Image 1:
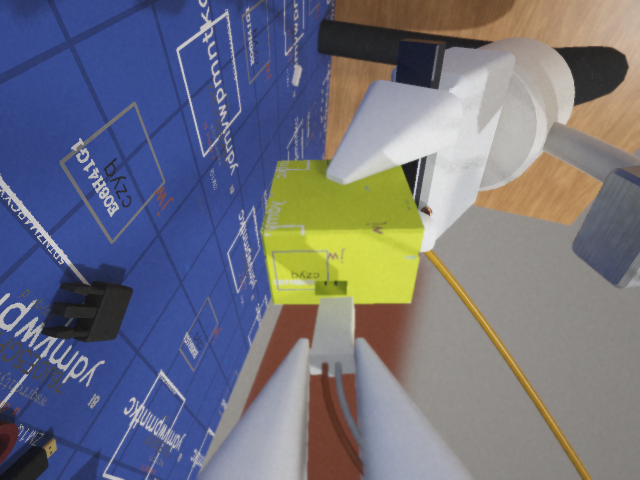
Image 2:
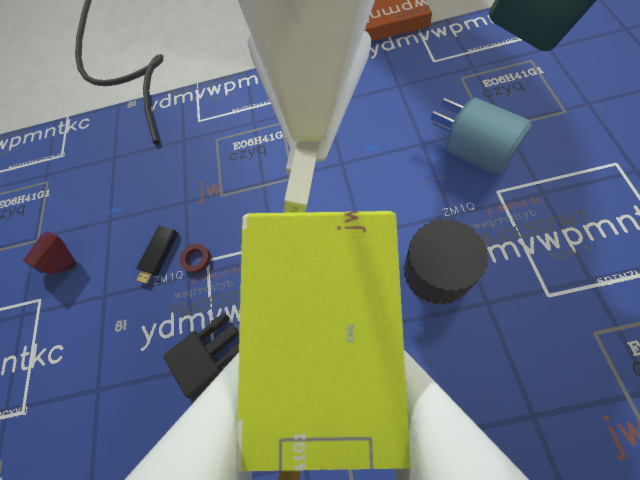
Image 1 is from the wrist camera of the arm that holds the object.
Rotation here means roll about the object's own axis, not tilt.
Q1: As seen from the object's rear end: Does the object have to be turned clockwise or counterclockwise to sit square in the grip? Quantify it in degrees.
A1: 7° clockwise
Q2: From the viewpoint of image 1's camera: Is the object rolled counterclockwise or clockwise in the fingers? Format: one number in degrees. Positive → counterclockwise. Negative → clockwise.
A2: 7
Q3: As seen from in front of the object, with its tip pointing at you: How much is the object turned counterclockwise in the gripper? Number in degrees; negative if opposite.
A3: -7
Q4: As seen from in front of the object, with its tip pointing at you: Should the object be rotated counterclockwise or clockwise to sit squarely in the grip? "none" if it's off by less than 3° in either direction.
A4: counterclockwise
